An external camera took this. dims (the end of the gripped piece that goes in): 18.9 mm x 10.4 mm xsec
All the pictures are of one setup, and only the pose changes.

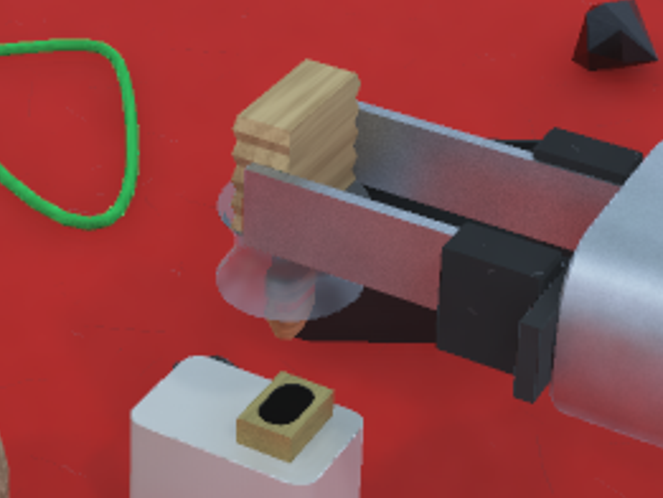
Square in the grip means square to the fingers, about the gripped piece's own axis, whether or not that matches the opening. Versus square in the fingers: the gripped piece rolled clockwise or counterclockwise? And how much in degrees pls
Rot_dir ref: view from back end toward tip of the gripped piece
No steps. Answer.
0°
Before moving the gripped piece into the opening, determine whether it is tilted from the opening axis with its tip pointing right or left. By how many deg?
0°
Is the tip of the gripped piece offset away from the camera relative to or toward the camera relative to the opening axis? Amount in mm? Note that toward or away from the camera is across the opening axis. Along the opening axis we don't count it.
0.0 mm
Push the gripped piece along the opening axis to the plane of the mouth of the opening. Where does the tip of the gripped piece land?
[286, 403]

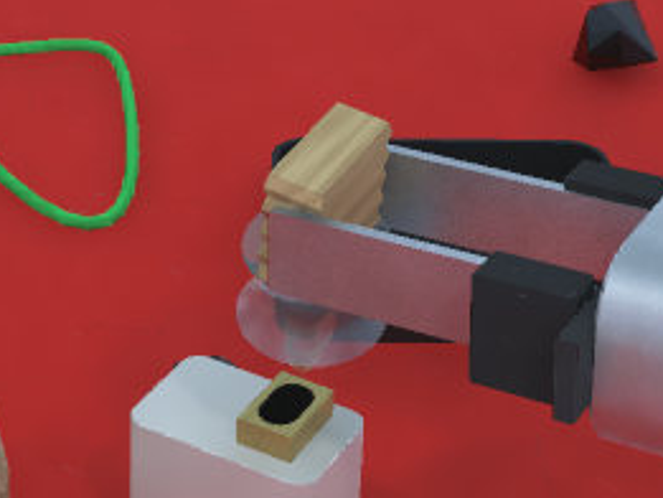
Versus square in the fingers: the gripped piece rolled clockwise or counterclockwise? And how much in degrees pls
Counterclockwise, 1°
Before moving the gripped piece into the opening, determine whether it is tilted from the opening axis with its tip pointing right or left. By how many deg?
Left, 3°
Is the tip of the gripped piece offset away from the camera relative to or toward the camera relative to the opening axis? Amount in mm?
Toward, 3.6 mm
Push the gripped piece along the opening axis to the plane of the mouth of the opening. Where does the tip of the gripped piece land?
[303, 412]

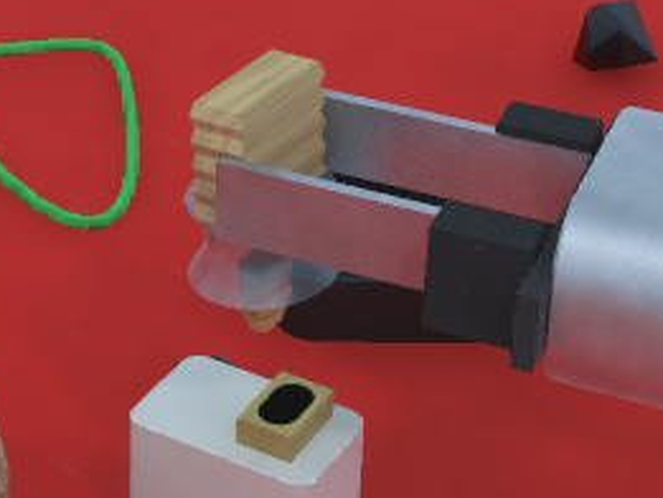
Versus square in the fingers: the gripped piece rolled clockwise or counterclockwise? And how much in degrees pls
Clockwise, 11°
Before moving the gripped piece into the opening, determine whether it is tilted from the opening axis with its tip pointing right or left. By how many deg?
Right, 3°
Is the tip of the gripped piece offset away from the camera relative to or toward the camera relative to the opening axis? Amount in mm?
Away, 0.9 mm
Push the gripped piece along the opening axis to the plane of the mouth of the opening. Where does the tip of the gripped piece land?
[263, 401]

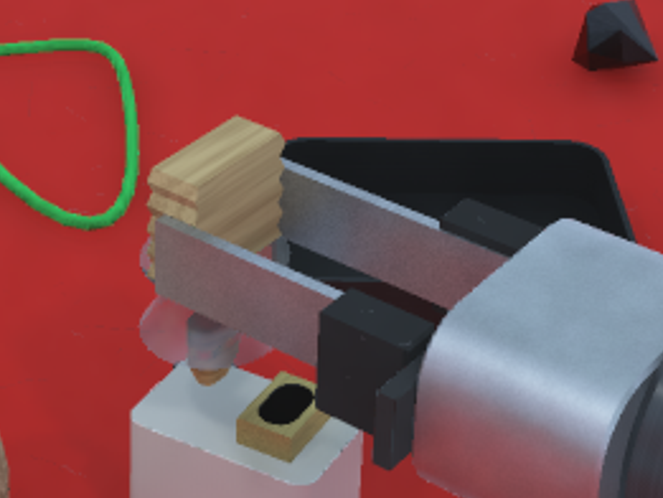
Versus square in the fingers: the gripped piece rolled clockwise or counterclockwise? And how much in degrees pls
0°
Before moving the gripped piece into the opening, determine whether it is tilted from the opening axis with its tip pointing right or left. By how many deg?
0°
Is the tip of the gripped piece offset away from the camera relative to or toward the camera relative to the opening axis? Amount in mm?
Away, 10.1 mm
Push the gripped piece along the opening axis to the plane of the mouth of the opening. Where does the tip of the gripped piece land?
[212, 380]

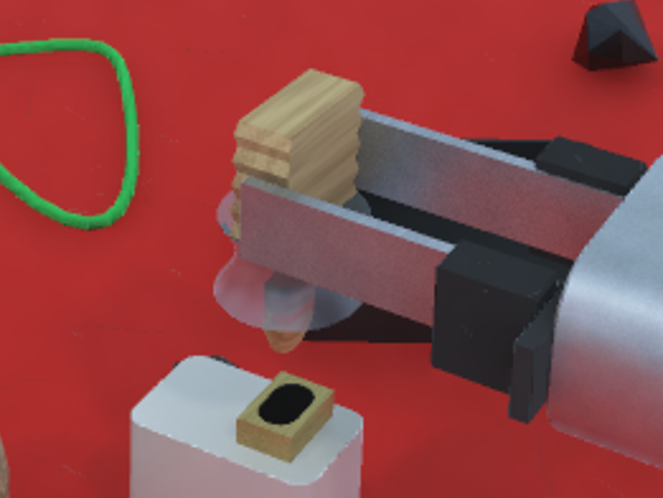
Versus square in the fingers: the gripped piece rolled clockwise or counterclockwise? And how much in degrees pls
0°
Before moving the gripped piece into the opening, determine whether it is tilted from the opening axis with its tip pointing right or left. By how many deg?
Left, 1°
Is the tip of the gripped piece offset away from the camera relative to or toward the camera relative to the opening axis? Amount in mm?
Toward, 6.1 mm
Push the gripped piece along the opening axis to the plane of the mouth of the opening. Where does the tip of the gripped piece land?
[283, 416]

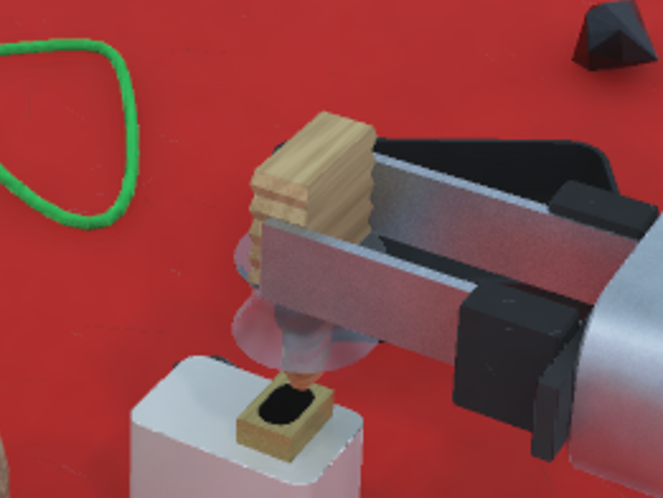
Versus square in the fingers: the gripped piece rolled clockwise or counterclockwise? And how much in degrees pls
0°
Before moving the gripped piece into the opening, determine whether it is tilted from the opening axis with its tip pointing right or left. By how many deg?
0°
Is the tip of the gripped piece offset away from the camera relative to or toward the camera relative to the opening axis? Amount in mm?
Toward, 3.4 mm
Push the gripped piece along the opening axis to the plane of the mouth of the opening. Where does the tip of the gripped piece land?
[303, 411]

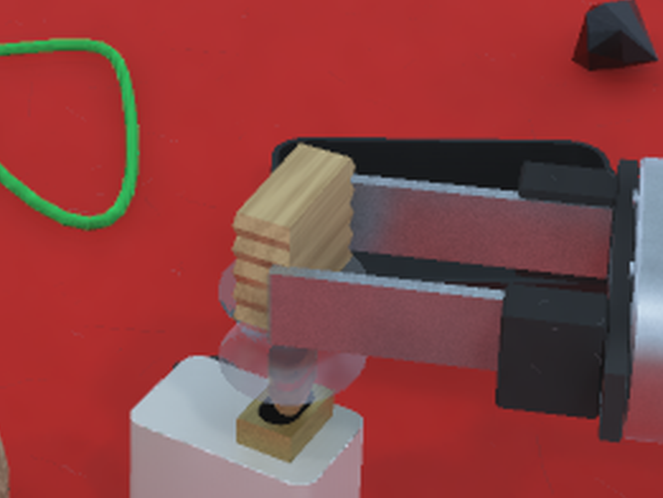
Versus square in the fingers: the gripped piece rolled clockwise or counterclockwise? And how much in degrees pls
Clockwise, 17°
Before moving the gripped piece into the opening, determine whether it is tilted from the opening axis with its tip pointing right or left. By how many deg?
Right, 1°
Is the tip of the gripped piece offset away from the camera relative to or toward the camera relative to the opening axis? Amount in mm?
Toward, 0.2 mm
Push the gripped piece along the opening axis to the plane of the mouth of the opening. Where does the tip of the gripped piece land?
[292, 404]
